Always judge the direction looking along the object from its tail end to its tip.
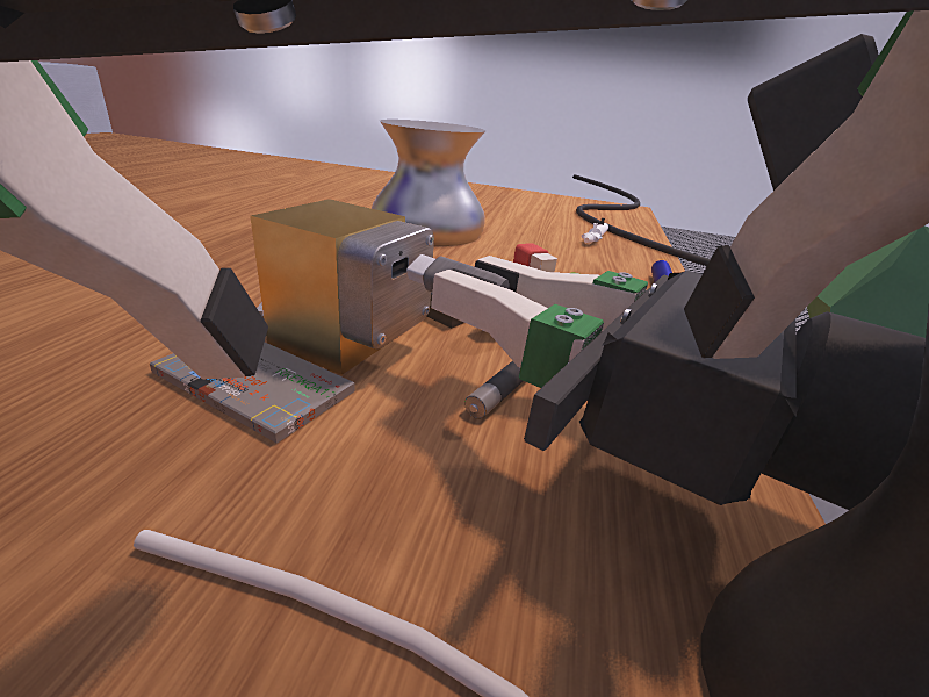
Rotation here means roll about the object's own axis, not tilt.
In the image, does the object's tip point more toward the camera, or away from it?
away
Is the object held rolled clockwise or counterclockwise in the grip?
counterclockwise
